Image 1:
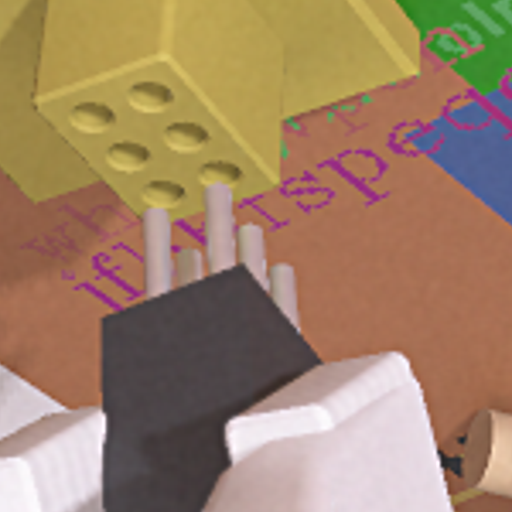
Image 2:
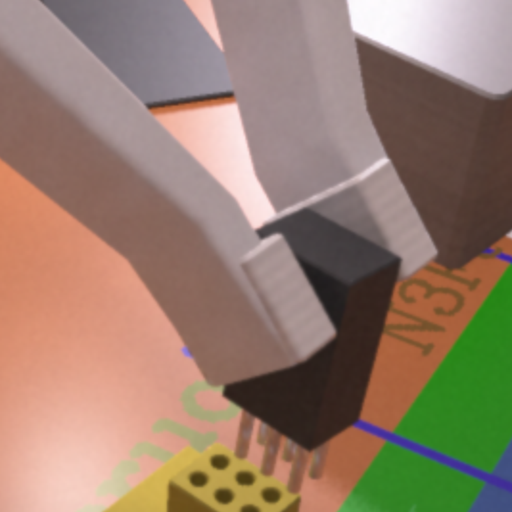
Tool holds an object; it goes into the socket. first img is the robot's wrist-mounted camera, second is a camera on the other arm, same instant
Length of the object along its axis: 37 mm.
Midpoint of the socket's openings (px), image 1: [156, 147]
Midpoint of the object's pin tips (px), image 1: [218, 245]
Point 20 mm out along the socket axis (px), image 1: [137, 371]
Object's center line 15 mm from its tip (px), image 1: [229, 408]
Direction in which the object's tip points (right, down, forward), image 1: [-0.04, -0.64, 0.76]
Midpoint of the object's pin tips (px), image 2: [277, 465]
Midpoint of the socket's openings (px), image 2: [235, 487]
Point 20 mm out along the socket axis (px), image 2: [246, 388]
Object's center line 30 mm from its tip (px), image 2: [316, 288]
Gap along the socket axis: 6.5 mm
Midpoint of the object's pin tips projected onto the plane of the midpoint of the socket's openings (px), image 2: [273, 495]
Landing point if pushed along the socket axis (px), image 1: [223, 176]

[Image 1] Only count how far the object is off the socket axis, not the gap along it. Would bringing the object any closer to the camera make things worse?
No

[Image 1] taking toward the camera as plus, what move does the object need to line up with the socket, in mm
+2.9 mm

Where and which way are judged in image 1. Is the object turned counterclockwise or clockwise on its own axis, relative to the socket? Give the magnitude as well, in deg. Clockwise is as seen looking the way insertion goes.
Clockwise, 3°

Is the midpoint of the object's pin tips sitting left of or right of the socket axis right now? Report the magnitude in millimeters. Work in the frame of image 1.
Right, 5.1 mm

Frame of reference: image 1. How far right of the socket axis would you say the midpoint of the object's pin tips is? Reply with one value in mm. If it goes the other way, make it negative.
5.1

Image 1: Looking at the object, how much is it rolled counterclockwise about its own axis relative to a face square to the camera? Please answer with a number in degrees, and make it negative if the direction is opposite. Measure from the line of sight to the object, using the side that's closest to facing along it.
25

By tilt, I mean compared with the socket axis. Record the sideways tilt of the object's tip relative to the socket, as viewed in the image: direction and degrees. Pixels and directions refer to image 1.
Left, 5°

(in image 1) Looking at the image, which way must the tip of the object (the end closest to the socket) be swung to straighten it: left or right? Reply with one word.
right

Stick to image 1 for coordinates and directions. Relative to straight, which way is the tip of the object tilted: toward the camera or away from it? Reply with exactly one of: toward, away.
away

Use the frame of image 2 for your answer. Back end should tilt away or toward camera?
toward

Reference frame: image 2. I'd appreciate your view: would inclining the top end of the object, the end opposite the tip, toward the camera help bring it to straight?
Yes
